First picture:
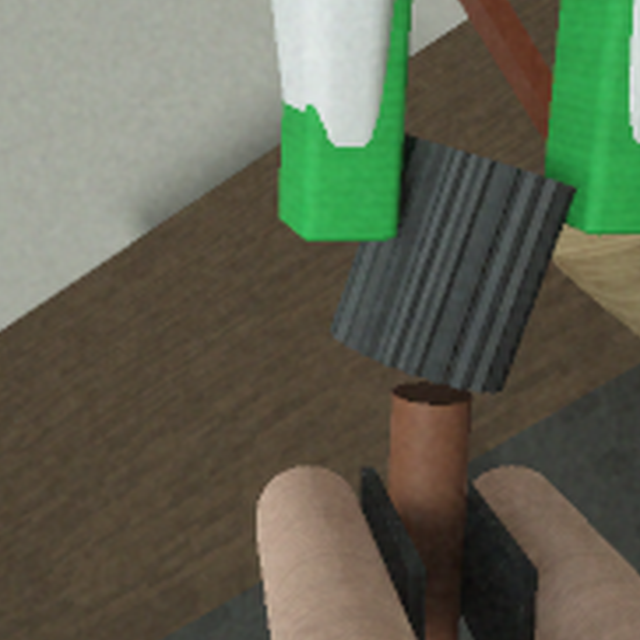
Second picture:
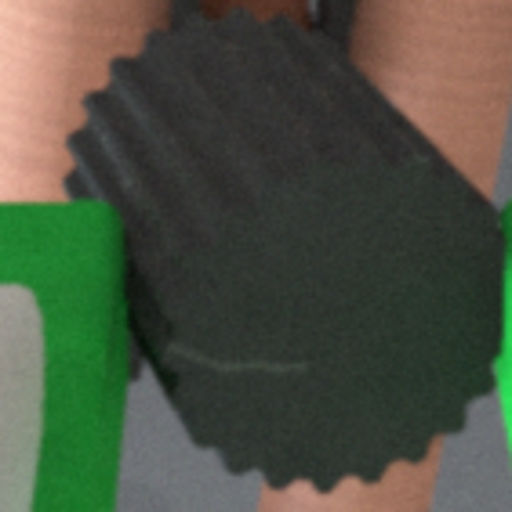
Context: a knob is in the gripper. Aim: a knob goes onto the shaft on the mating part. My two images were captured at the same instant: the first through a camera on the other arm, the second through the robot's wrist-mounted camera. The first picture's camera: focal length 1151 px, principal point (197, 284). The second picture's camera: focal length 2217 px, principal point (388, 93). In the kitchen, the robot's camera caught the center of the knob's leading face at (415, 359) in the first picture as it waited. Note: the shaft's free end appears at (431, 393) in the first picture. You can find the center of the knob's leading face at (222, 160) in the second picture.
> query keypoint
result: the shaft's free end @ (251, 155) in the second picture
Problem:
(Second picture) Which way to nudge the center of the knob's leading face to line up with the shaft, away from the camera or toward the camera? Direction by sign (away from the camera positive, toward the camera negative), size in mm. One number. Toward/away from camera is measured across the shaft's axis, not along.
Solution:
1.1

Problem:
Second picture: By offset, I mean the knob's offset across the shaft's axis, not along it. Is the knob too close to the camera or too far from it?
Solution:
Too close

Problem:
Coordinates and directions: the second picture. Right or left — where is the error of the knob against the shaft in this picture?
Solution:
Left
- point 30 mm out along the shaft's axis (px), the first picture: (445, 121)
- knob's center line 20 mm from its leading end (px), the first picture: (475, 188)
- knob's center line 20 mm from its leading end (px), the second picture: (326, 299)
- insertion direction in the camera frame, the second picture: [-0.05, -0.35, 0.94]
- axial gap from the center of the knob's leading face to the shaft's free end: 3.6 mm
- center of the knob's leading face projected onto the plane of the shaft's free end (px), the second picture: (223, 138)
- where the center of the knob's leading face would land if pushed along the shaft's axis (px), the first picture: (413, 390)
